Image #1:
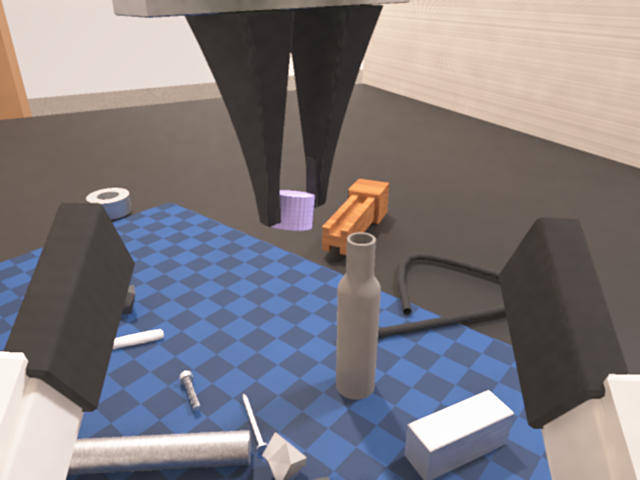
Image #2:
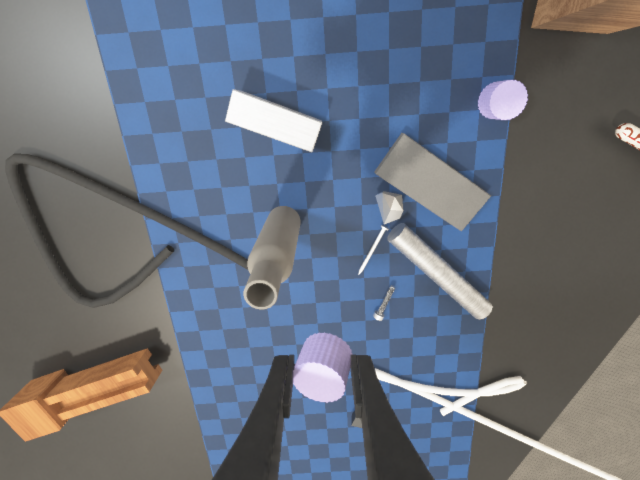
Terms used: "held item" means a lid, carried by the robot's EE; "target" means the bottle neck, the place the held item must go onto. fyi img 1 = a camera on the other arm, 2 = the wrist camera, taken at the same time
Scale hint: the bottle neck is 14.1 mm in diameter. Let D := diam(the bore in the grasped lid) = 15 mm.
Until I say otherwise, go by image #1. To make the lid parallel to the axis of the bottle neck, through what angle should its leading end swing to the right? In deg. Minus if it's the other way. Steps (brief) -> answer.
Leading end at (289,225)
10 mm back along its center line: (291,205)
If it were straight, that would be at (289,206)
The difference has a component of 1.9 px to the right
At about 2.13 px/mm, that's 1.9 / 2.13 = 0.9 mm
Its rear end leans asin(0.9 / 10) = 5° that way, so its leading end points to the left
Answer: +5

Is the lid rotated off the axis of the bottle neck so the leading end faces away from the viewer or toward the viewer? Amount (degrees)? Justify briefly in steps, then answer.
If it were straight, the lid would be seen about 64° from end-on
It's seen about 79° from end-on
Its rear end leans 79 - 64 = 15° away from the viewer, so its leading end points toward the viewer
Answer: 15° toward

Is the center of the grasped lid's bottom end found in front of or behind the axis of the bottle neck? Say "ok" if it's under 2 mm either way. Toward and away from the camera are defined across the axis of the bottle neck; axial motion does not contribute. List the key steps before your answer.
Image #1: leading end at (289,225), bottle neck at (361,238)
Image #2: leading end at (327,352), bottle neck at (260,295)
Let g be the gap along the axis, d the offset away from image #1's camera, and s the offset to the right in image #1
s ≈ -34.5 mm
In image #1 it looks 4.6 mm out along the axis: 0.89 g + 0.46 d + 0.04 s = 4.6
In image #2 it looks 14.4 mm out along the axis: 0.53 g + 0.75 d - 0.4 s = 14.4
Solving: g = 9.9 mm, d = -6.2 mm
Answer: in front

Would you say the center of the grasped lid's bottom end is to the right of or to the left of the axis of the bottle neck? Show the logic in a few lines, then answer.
Leading end at (289,225), bottle neck at (361,238)
Gap along the axis ≈ 9.6 mm
Pushed straight on, it lands at (290,243)
Its miss has a component of 70.8 px to the left
Scale that way ≈ 2.05 px/mm
Offset = 70.8 / 2.05 = 34.5 mm
Answer: left

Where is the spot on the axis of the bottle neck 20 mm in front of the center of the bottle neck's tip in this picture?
(362,201)

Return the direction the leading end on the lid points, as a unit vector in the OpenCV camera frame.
[-0.09, 0.97, 0.21]

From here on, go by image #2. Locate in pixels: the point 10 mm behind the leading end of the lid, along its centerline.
(321,371)

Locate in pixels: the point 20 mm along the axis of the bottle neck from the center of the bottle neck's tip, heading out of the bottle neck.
(251,323)

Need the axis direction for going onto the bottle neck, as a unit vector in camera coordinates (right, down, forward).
[-0.01, -0.36, 0.93]

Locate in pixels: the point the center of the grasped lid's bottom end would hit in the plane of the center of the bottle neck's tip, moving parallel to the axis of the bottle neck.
(327,337)

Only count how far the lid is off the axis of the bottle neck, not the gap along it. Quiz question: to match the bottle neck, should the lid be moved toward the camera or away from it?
Toward it

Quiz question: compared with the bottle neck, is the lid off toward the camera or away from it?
Away from it
